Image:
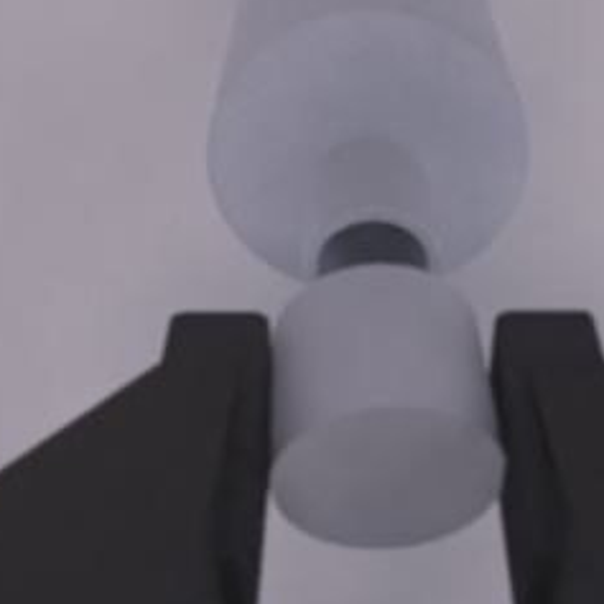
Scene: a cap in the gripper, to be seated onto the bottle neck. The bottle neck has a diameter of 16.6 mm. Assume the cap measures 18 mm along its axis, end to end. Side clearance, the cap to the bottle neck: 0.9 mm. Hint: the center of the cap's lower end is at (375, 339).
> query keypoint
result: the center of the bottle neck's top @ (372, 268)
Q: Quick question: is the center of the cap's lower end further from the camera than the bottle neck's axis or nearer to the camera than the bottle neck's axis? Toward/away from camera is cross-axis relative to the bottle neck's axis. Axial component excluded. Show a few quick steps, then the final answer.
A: Leading end at (375, 339), bottle neck at (372, 268)
Gap along the axis ≈ 14.7 mm
Pushed straight on, it lands at (372, 259)
Its miss has a component of 9.1 px nearer to the camera
Scale that way ≈ 6.9 px/mm
Offset = 9.1 / 6.9 = 1.3 mm
So: Nearer
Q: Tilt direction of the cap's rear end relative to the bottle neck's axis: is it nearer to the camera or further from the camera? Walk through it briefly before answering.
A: If it were straight, the cap would be seen about 40° from end-on
It's seen about 46° from end-on
Its rear end leans 46 - 40 = 6° further from the camera, so its leading end points nearer to the camera
So: Further
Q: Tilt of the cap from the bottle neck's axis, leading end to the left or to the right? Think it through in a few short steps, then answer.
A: Leading end at (375, 339)
10 mm back along its center line: (382, 412)
If it were straight, that would be at (378, 404)
The difference has a component of 3.4 px to the right
At about 10.21 px/mm, that's 3.4 / 10.21 = 0.3 mm
Its rear end leans asin(0.3 / 10) = 2° that way, so its leading end points to the left
So: Left
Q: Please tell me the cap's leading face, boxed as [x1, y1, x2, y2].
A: [273, 262, 477, 406]
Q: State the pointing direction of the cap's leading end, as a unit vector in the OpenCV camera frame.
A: [-0.06, -0.66, 0.75]
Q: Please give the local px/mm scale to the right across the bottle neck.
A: 8.4
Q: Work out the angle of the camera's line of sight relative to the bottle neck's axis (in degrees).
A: 36°
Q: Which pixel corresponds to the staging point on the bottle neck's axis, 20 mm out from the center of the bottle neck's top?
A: (377, 382)
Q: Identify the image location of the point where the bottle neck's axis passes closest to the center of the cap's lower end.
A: (376, 348)
